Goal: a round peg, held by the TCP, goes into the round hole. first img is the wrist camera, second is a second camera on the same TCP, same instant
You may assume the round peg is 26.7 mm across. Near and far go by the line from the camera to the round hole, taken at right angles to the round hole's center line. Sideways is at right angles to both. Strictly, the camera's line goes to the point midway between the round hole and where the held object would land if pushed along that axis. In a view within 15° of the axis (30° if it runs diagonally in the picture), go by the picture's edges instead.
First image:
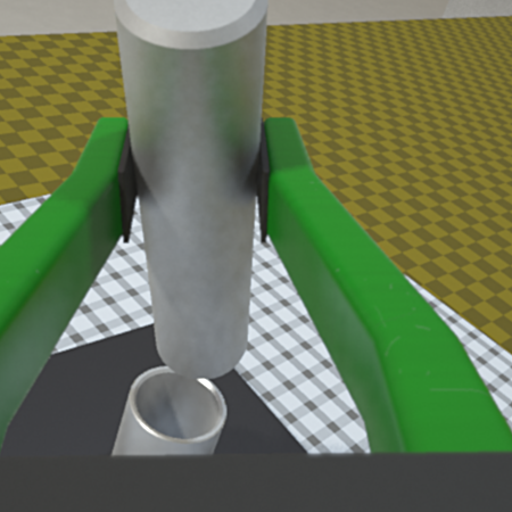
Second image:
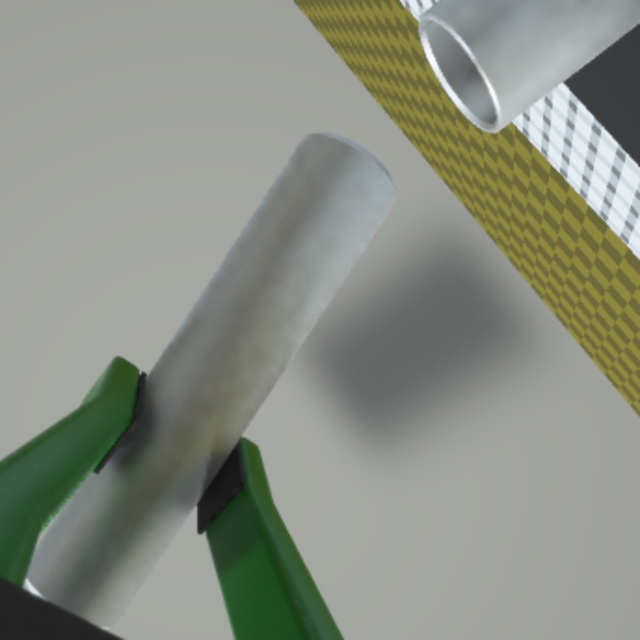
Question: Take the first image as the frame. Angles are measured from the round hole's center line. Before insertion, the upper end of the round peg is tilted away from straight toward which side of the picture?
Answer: Left
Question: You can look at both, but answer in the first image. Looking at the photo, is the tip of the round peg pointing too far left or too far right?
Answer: It's pointing too far right.
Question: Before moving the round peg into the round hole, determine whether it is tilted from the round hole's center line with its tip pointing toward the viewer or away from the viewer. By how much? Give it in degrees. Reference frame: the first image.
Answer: 22° away
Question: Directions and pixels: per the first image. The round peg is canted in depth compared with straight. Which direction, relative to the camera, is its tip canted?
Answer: Away from the camera
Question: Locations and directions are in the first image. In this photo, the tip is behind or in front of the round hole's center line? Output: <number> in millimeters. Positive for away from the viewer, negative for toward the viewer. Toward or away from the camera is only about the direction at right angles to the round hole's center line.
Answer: -3
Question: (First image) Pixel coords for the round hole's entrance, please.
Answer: (178, 402)
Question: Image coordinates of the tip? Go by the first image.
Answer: (202, 340)
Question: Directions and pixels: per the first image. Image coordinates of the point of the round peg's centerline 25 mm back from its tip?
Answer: (200, 295)
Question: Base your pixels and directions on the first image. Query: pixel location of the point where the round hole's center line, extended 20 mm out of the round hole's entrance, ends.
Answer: (194, 356)
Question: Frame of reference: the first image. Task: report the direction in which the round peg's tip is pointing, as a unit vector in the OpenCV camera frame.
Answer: [-0.02, 0.65, 0.76]
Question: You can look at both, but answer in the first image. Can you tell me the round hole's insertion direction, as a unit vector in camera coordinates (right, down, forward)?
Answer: [-0.27, 0.84, 0.48]
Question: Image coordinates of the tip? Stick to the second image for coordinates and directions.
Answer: (352, 165)
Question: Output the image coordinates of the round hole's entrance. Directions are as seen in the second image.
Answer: (457, 76)
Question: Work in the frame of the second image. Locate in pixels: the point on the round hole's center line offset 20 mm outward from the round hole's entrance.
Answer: (384, 135)
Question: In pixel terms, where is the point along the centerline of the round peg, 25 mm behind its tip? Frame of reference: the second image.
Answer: (293, 254)
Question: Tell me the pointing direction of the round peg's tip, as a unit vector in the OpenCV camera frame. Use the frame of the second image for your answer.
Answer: [0.55, -0.84, -0.04]
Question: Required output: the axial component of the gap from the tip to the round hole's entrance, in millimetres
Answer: 30
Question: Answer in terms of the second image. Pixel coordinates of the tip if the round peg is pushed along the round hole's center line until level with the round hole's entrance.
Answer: (463, 75)
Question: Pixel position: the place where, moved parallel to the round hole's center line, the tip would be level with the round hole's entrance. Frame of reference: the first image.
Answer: (178, 411)
